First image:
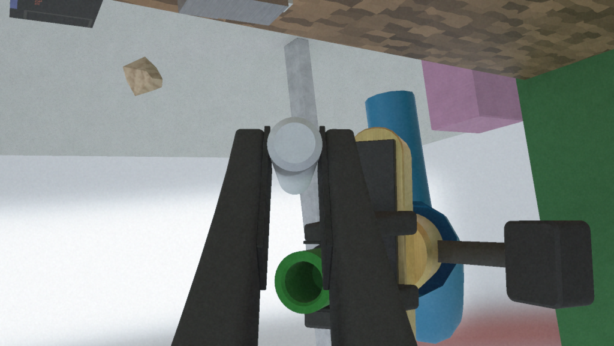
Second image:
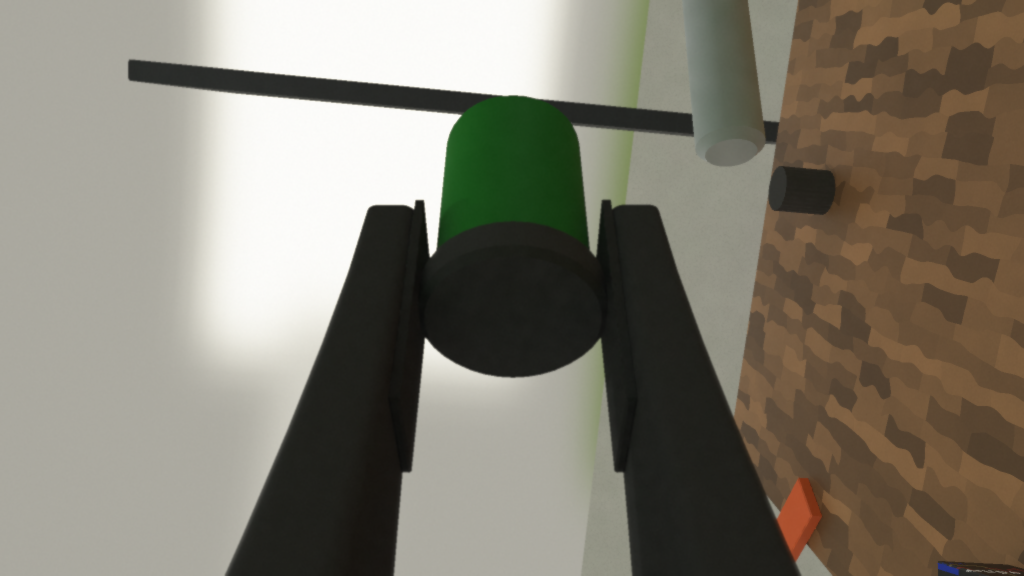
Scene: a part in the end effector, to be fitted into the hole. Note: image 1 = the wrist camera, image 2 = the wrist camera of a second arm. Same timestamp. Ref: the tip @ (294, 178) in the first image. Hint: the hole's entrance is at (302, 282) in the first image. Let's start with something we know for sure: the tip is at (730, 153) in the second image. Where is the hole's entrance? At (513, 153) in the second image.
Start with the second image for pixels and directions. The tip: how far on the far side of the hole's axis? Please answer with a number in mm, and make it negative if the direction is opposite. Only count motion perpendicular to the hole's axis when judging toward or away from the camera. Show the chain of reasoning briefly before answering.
The second image: tip at (730, 153), hole at (513, 153)
The first image: tip at (294, 178), hole at (302, 282)
Let g be the gap along the axis, d the offset away from the second image's camera, and s the offset to the right in the second image
s ≈ 31.4 mm
In the second image it looks 0.0 mm out along the axis: 0.58 g - 0.79 d + 0.18 s = 0.0
In the first image it looks -7.3 mm out along the axis: 0.38 g + 0.79 d - 0.48 s = -7.3
Solving: g = 2.2 mm, d = 8.8 mm
Answer: +8.8

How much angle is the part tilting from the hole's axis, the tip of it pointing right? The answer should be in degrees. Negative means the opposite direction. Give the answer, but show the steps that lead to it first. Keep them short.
Tip at (730, 153)
20 mm back along its center line: (719, 45)
If it were straight, that would be at (708, 83)
The difference has a component of 12.2 px right
At about 6.33 px/mm, that's 12.2 / 6.33 = 1.9 mm
Its rear end leans asin(1.9 / 20) = 5° that way, so its tip points left
Answer: -5

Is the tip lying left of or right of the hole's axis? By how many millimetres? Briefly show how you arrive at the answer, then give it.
Tip at (730, 153), hole at (513, 153)
Gap along the axis ≈ 2.4 mm
Pushed straight in, it lands at (734, 162)
Its miss has a component of 216.7 px right
Scale that way ≈ 6.89 px/mm
Offset = 216.7 / 6.89 = 31.5 mm
Answer: right, 31.5 mm

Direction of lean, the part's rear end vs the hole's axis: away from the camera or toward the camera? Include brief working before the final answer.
Tip at (730, 153)
20 mm back along its center line: (719, 45)
If it were straight, that would be at (708, 83)
The difference has a component of 39.4 px toward the camera
At about 5.41 px/mm, that's 39.4 / 5.41 = 7.3 mm
Its rear end leans asin(7.3 / 20) = 21° that way, so its tip points away from the camera
Answer: toward

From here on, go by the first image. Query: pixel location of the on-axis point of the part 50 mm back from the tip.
(294, 155)

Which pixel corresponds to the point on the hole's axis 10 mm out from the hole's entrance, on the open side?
(290, 286)

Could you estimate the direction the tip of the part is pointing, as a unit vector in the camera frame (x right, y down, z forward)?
[-0.03, 0.11, 0.99]

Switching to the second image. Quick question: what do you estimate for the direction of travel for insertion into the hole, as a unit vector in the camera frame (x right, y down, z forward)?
[0.00, 0.71, -0.71]

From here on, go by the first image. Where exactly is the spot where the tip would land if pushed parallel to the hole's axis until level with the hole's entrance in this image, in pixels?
(297, 179)
